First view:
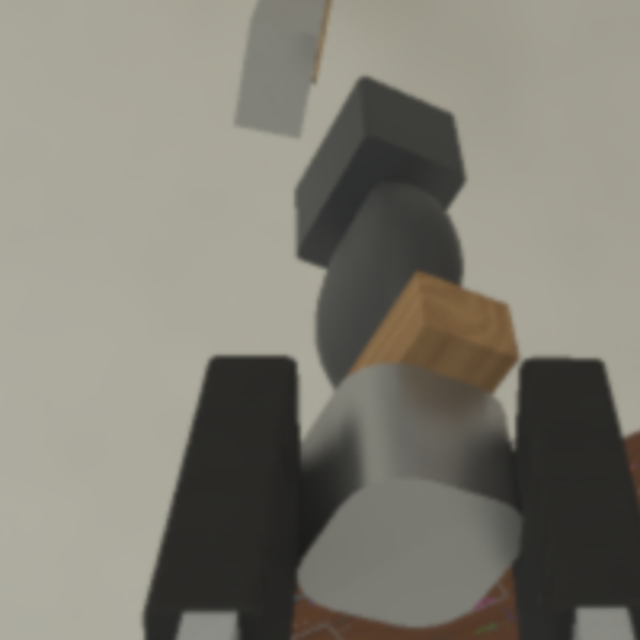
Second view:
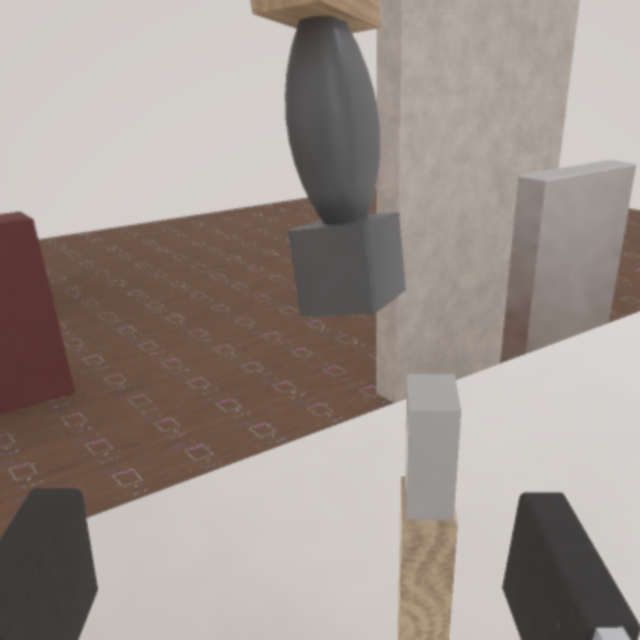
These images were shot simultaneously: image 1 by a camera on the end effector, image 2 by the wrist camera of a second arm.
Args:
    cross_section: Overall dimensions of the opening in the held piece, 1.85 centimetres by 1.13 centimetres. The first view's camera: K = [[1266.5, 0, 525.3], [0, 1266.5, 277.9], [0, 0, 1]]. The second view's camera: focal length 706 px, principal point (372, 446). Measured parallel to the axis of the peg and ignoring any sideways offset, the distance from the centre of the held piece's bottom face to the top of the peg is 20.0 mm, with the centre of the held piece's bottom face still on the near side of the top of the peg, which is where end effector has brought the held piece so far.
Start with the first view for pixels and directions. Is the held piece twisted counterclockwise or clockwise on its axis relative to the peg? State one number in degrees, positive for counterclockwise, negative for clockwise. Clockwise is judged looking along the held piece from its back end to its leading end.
-16
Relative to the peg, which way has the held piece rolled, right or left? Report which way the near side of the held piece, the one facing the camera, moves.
Right
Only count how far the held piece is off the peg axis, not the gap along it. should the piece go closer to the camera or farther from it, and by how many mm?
closer to the camera, 1 mm
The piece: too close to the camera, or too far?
Too far
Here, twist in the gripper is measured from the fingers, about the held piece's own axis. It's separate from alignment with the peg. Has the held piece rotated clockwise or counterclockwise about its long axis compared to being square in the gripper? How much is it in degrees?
Clockwise, 27°
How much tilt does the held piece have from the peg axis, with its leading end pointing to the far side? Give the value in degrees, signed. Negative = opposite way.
-9
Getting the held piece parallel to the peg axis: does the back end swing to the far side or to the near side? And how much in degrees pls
Near side, 9°
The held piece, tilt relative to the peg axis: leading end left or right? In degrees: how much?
Left, 6°
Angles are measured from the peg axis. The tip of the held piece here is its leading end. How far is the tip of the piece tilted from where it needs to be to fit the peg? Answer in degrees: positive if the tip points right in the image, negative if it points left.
-6°
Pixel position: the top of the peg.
(275, 81)
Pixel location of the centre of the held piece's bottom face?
(374, 153)
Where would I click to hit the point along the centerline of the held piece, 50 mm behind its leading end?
(395, 377)
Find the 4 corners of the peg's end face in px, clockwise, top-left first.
(250, 21), (319, 36), (300, 139), (233, 125)
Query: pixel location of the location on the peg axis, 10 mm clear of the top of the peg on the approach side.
(269, 104)
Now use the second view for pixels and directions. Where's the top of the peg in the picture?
(432, 391)
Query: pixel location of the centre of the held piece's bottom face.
(355, 303)
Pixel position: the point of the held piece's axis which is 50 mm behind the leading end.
(324, 30)
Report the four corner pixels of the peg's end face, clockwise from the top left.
(407, 373), (454, 374), (461, 410), (408, 410)
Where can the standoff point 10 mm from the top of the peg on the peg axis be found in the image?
(434, 349)
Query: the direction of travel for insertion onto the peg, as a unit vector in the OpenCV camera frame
[0.00, 0.86, 0.51]
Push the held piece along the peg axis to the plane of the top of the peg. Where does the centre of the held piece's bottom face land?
(356, 389)
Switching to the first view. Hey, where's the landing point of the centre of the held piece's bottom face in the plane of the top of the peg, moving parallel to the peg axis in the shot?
(377, 105)
